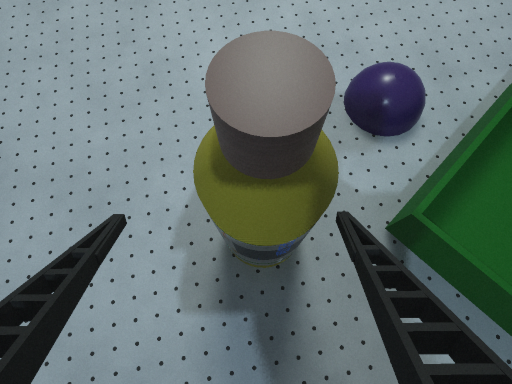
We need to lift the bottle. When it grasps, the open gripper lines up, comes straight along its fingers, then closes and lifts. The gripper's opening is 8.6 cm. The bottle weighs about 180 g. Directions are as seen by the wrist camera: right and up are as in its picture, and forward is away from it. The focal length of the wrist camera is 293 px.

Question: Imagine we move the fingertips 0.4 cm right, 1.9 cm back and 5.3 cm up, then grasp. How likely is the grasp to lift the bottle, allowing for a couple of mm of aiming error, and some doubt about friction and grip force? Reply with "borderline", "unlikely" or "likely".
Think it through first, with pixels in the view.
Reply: Open fingertips: [112, 70] and [361, 67]
Their height above the table: 11.8 cm
Way in: clear.
The fingers overlap it by 4.9 cm from their tips.
Width at the pads: 2.6 cm
Once gripped, the pads press on it head-on.
Weight: about 180 g
Center of mass: [263, 201]
The pads can hold that.
Answer: likely

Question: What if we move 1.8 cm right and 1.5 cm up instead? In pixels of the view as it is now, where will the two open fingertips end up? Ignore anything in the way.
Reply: [169, 181] and [380, 178]

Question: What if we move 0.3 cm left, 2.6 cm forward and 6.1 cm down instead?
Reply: [142, 336] and [315, 334]

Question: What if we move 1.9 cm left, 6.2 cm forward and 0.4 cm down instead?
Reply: [139, 215] and [277, 213]

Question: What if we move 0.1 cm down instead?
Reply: [125, 221] and [336, 219]

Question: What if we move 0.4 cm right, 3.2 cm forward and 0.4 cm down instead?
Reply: [161, 221] and [327, 219]

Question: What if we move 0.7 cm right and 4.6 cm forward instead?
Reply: [173, 211] and [325, 209]

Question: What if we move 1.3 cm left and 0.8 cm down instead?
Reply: [93, 237] and [303, 235]
